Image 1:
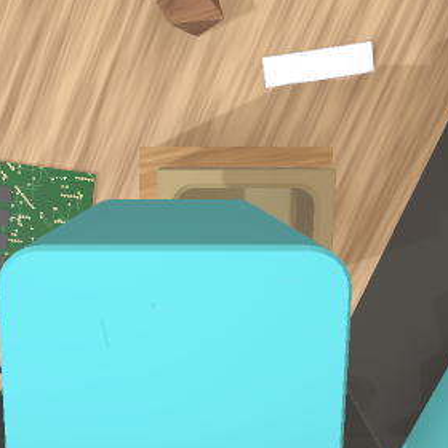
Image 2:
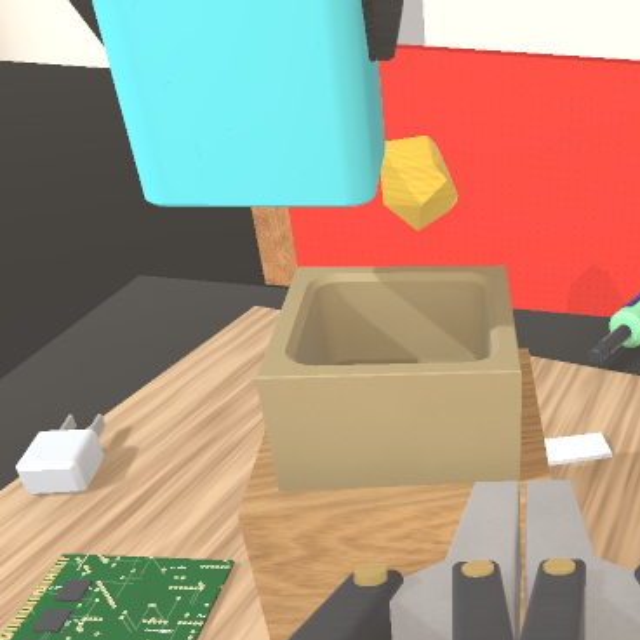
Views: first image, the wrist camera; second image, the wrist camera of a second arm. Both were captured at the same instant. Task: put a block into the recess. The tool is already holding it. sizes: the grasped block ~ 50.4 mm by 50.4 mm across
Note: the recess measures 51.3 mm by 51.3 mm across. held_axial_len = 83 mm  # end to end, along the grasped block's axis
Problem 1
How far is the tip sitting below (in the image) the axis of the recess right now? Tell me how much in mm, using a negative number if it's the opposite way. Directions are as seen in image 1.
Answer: +0.4
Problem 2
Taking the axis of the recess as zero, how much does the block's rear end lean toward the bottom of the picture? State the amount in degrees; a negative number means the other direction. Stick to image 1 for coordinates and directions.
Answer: 0
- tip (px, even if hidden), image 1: (174,282)
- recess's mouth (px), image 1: (244,257)
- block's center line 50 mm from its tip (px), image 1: (174,339)
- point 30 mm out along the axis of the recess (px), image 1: (257,274)
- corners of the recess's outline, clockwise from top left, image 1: (176,188), (316,188), (310,322), (176,322)
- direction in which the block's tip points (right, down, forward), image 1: [0.00, -0.17, 0.99]
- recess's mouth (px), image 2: (397,313)
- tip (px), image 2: (277,172)
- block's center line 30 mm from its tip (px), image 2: (256,39)
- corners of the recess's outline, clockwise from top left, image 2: (316,276), (484,274), (493,357), (289,362)
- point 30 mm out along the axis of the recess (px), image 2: (389,210)
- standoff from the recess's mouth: 39.9 mm
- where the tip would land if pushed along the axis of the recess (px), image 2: (301,315)
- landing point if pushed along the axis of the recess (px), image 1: (174,257)
